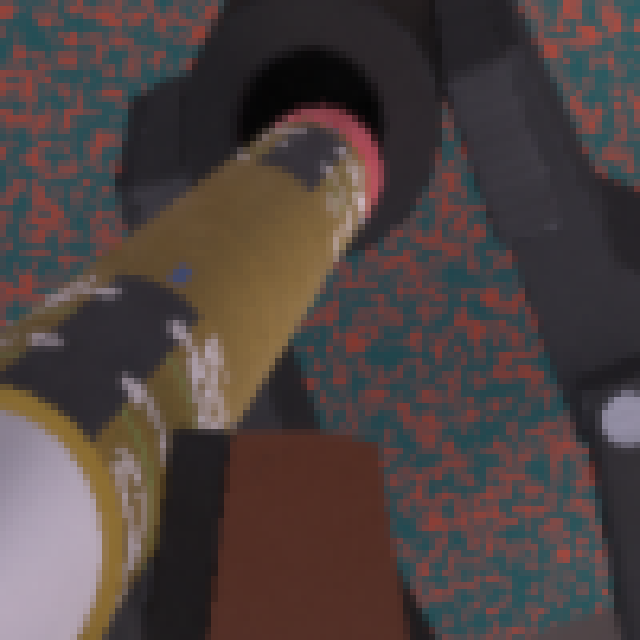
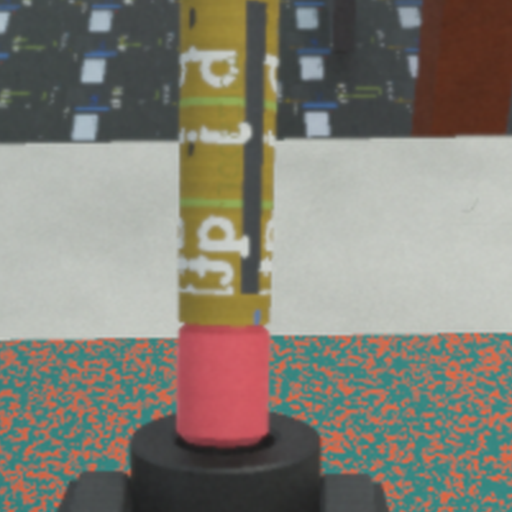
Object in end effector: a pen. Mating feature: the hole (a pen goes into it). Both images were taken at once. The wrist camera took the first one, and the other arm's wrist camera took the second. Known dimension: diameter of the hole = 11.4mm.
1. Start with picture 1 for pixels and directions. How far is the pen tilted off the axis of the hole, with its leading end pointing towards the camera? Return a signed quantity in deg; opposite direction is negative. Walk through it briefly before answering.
If it were straight, the pen would be seen about 16° from end-on
It's seen about 8° from end-on
Its tail end leans 16 - 8 = 8° nearer to the camera, so its leading end points further from the camera
Answer: -8

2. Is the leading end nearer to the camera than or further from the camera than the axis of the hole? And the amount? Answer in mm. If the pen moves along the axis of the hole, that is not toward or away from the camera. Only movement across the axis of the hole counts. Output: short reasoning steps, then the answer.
Picture 1: leading end at (320, 171), hole at (309, 124)
Picture 2: leading end at (221, 439), hole at (225, 436)
Let g be the gap along the axis, d the offset away from picture 1's camera, and s the offset to the right in picture 1
s ≈ 1.8 mm
In picture 1 it looks 3.2 mm out along the axis: 0.25 g + 0.97 d - 0.02 s = 3.2
In picture 2 it looks -0.4 mm out along the axis: 0.95 g - 0.26 d - 0.2 s = -0.4
Solving: g = 0.8 mm, d = 3.1 mm
Answer: 3.1 mm further

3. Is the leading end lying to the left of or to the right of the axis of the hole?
Right

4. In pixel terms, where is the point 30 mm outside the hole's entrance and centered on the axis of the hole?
(277, 238)

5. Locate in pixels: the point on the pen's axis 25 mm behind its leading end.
(285, 209)

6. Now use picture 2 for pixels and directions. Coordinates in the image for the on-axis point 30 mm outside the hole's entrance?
(221, 163)

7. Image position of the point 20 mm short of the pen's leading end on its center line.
(225, 255)

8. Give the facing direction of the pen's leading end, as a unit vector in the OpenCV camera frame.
[-0.03, 0.97, 0.22]

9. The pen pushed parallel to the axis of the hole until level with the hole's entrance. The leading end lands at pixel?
(221, 446)

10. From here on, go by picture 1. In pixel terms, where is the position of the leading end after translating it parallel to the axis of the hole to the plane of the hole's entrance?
(320, 169)

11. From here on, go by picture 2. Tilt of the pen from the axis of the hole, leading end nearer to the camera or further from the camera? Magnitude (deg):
9° nearer

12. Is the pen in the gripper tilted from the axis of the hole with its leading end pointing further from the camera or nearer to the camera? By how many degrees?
9° nearer

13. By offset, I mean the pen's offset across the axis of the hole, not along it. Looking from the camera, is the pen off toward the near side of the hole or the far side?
Near side

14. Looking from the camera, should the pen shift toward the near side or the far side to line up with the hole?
Far side
